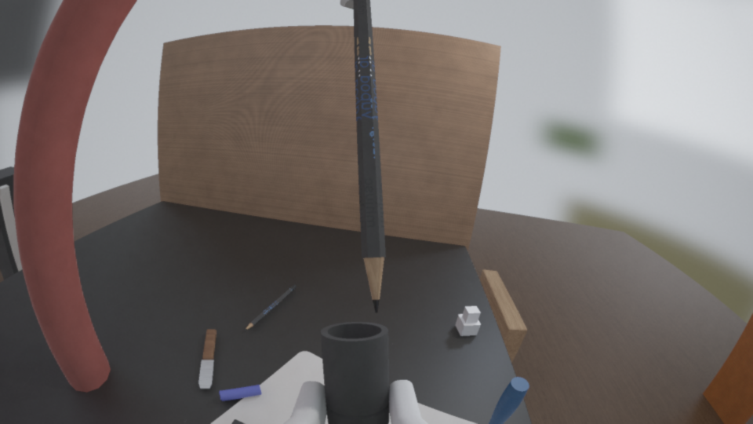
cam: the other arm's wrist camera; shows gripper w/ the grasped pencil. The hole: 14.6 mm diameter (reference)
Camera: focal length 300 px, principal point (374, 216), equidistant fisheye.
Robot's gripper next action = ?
Swing the grasped pencil's tail end 3 degrees closer to the camera, pivoting on its leading end. Move the grasped pencil 6.5 mm left and 12.2 mm closer to the camera. Then guide it straight in.
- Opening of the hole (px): (354, 330)
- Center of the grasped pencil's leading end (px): (376, 312)
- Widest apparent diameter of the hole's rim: 54 px
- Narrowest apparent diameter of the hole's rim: 15 px
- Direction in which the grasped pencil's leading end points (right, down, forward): [0.05, 0.99, -0.13]
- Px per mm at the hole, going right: 3.7
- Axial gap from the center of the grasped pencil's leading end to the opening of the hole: 2.0 mm
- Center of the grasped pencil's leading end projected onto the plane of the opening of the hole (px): (376, 318)
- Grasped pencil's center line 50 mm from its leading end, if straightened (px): (372, 152)
